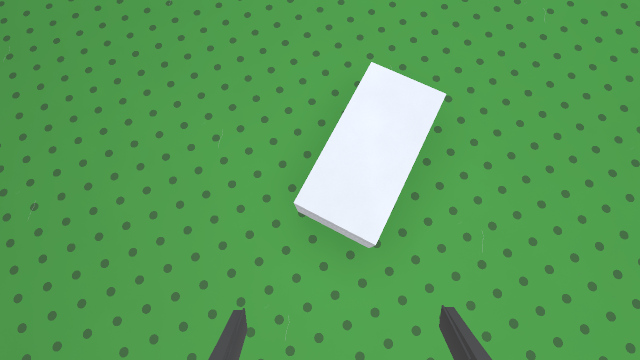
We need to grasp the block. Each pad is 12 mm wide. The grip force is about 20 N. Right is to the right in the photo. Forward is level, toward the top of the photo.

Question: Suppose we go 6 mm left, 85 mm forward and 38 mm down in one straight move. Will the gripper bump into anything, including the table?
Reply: No.
